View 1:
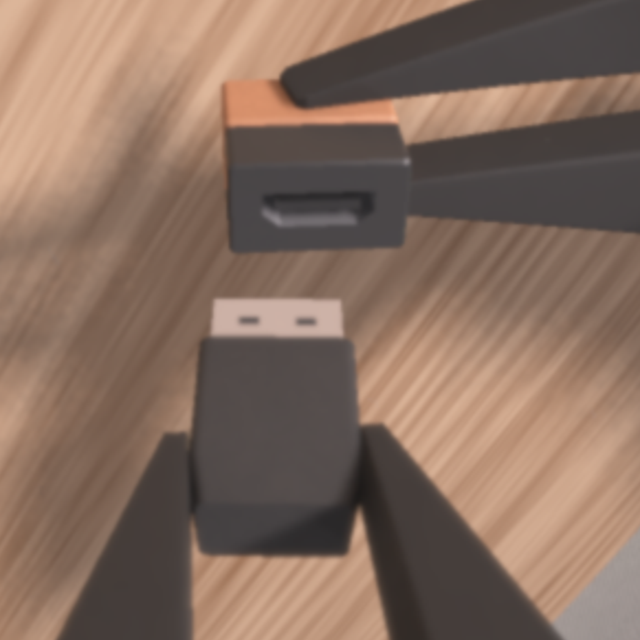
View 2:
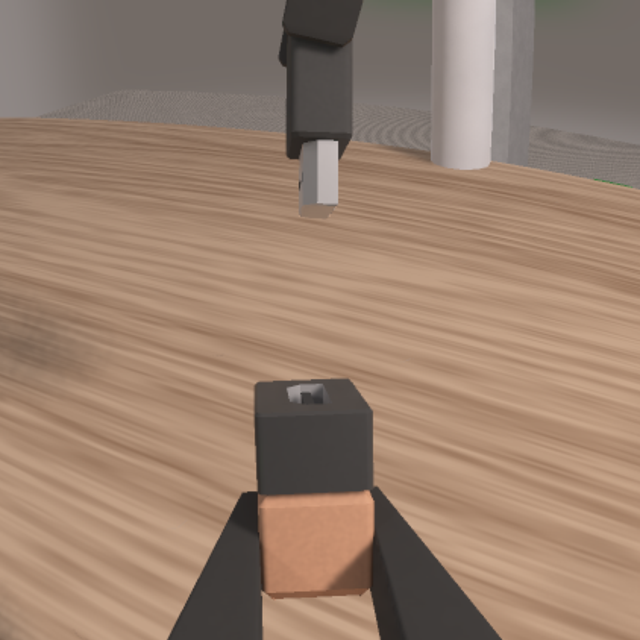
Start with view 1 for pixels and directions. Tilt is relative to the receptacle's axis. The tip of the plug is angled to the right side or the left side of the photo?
It is angled to the right side.
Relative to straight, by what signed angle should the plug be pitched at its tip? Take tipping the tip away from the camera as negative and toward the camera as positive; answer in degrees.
+3.9°
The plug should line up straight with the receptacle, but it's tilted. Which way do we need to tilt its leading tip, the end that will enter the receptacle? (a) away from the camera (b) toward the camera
b
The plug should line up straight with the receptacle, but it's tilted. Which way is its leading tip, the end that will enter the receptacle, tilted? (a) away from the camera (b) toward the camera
a
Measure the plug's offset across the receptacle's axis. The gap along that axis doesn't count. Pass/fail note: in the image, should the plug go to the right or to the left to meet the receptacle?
To the right
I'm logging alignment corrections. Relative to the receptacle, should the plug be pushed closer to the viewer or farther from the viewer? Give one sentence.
It should be pushed farther from the viewer.
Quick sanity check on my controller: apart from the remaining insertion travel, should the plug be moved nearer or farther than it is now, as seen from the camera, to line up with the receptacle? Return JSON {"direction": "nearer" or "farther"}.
{"direction": "farther"}
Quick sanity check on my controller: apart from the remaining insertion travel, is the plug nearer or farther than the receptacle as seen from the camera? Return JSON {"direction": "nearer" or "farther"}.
{"direction": "nearer"}
